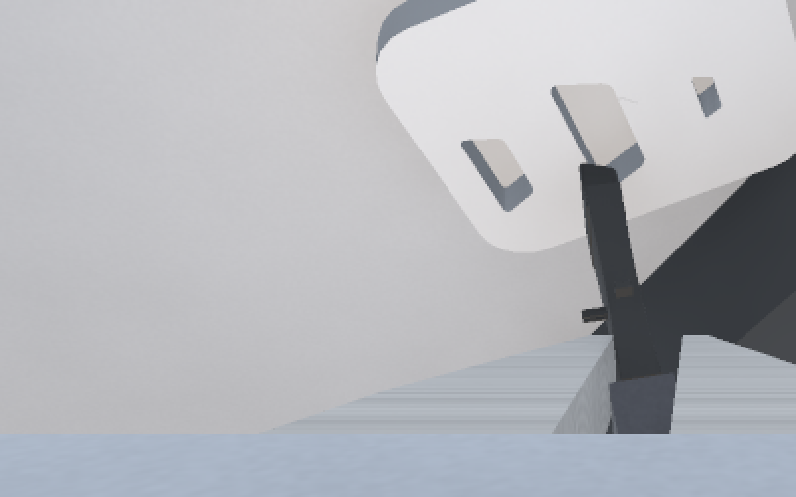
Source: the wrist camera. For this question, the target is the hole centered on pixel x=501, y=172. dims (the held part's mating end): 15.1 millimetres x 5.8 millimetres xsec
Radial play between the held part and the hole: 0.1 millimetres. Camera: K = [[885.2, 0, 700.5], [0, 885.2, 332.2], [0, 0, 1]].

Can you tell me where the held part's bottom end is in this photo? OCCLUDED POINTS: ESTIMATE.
[599, 194]

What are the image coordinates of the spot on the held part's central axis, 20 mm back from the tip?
[618, 289]

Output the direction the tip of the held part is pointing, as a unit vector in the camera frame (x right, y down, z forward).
[-0.21, -0.80, 0.56]

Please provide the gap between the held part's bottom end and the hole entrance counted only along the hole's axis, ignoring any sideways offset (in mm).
0.8

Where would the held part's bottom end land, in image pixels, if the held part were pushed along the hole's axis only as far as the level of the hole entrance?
[599, 191]

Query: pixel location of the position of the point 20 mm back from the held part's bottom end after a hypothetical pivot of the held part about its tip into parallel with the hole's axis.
[616, 281]

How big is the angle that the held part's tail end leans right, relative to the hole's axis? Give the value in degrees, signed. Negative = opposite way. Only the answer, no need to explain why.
0.8

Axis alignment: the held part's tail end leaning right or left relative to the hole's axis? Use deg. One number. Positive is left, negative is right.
-0.8

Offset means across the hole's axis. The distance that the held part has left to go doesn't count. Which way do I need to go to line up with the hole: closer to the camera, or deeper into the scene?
Closer to the camera.

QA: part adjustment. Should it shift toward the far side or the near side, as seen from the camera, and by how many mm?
Near side, 5.9 mm

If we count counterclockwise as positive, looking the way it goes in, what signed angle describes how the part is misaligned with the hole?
-17.4°

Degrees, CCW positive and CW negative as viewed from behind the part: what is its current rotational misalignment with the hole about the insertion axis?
-17.4°

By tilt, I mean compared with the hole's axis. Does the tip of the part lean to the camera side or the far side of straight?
It leans to the camera side, by 5.1°.
